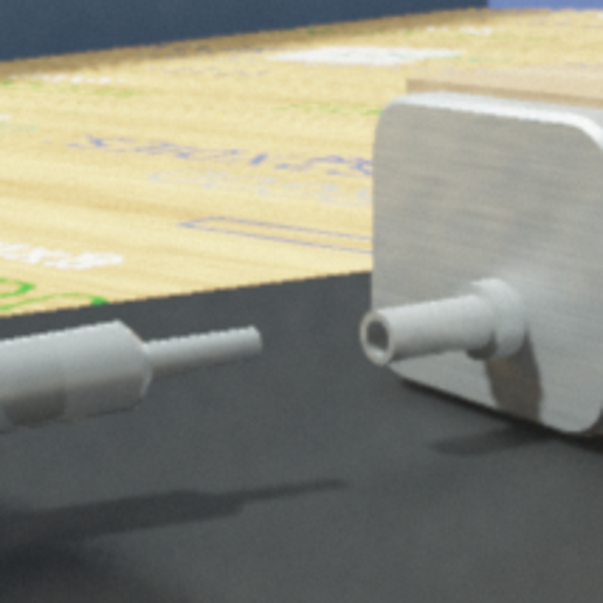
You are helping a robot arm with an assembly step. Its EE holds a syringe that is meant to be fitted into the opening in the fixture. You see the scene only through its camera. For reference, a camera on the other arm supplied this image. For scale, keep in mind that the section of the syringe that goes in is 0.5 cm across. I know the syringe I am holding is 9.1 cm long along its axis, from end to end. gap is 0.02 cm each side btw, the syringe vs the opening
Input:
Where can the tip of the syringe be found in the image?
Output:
(254, 342)
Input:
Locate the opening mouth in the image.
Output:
(377, 337)
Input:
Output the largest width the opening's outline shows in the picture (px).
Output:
37 px
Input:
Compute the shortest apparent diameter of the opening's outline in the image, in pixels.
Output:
22 px
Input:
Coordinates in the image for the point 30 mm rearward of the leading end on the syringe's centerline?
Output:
(55, 378)
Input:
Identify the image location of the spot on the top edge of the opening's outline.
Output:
(374, 319)
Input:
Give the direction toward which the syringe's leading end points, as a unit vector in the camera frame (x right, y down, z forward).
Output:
[0.95, -0.14, 0.29]
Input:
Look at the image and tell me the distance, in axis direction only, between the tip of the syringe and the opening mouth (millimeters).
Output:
23 mm
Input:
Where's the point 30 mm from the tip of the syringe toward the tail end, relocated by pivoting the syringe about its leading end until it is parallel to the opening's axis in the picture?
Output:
(64, 373)
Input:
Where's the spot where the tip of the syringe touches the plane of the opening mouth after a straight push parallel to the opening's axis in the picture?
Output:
(390, 321)
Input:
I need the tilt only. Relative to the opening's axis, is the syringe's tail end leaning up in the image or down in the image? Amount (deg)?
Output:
down, 1.0 degrees
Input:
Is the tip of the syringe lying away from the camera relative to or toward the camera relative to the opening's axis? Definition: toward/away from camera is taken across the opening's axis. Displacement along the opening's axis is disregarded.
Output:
toward
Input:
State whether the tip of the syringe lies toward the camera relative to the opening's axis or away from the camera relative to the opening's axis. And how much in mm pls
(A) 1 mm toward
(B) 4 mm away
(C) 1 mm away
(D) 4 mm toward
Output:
D
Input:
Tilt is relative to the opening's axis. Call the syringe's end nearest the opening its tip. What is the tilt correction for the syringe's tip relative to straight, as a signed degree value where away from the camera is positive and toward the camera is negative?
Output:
+6.0°
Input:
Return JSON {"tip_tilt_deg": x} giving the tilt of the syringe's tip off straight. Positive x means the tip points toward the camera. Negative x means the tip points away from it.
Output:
{"tip_tilt_deg": 6.0}
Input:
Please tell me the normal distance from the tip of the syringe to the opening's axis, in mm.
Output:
4 mm
